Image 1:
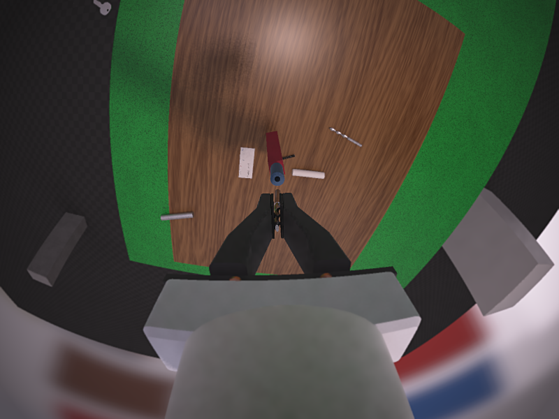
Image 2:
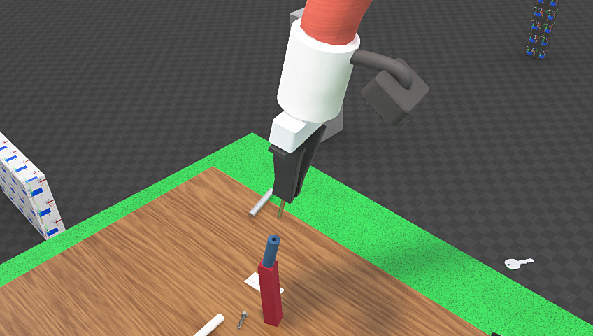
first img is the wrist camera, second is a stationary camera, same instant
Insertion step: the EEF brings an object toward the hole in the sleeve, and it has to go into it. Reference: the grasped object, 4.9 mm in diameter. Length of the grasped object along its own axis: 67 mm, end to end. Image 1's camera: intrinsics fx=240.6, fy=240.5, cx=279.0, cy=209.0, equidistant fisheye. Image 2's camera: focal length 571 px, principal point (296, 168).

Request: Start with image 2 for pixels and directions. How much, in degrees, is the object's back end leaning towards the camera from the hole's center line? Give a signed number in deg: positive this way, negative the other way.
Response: -1
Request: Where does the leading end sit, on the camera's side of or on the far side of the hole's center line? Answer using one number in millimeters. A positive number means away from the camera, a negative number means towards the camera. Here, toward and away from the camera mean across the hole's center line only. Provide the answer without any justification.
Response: 0.8
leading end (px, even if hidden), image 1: (277, 191)
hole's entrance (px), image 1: (277, 179)
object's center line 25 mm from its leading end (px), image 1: (277, 202)
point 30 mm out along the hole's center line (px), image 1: (278, 188)
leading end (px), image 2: (279, 217)
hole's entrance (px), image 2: (274, 239)
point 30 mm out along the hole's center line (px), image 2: (278, 222)
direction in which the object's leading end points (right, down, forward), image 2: [-0.20, 0.75, 0.63]
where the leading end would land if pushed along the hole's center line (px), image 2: (273, 238)
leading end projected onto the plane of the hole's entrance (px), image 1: (276, 179)
